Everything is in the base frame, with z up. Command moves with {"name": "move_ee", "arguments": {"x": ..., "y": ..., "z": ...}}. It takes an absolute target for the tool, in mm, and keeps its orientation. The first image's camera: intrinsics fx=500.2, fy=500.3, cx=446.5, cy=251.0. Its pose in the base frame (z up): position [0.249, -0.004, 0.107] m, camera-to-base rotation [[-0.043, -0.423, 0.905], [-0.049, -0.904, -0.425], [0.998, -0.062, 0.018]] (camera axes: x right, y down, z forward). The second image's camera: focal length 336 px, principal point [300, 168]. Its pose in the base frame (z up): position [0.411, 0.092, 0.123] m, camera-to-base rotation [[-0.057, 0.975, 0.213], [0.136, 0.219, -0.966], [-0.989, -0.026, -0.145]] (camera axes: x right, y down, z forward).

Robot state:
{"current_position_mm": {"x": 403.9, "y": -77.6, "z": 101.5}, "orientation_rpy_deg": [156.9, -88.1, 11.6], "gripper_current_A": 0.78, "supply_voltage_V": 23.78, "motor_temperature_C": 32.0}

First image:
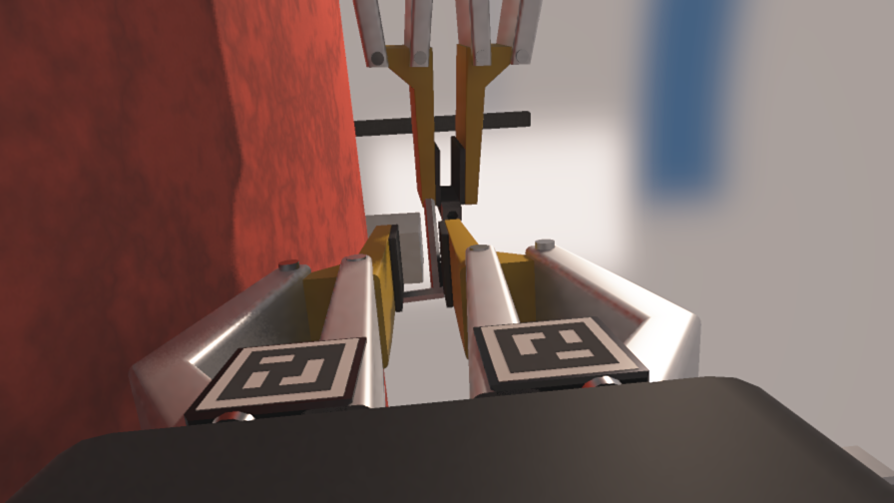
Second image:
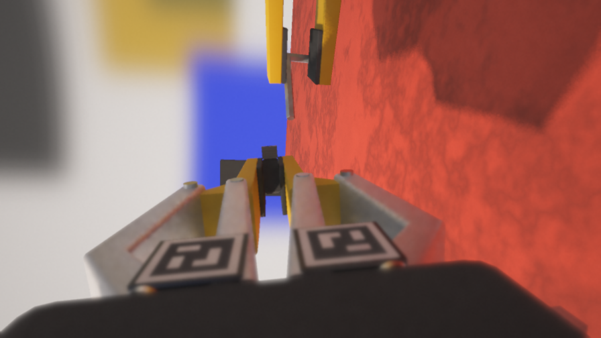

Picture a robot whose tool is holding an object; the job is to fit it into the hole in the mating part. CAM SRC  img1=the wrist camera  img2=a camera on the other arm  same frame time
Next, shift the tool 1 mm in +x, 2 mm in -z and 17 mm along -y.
{"name": "move_ee", "arguments": {"x": 404.9, "y": -94.6, "z": 99.5}}
